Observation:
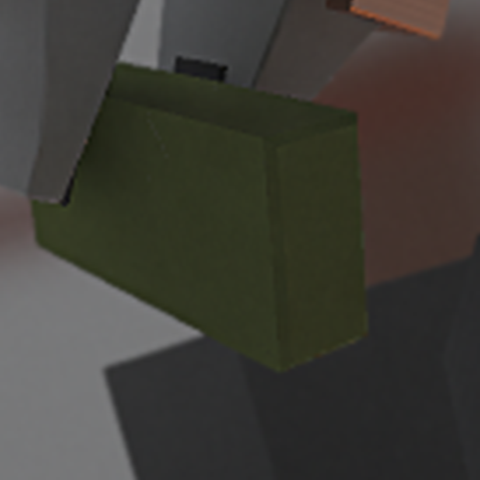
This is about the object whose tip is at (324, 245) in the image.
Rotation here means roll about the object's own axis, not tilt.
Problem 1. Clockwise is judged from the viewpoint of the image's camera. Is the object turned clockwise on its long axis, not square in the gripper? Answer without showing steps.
No

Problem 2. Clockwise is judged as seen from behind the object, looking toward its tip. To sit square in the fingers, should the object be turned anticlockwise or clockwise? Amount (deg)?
Anticlockwise, 22°

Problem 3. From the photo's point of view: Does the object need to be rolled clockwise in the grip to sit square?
Yes

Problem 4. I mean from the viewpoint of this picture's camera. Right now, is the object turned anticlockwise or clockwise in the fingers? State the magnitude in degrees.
Anticlockwise, 22°
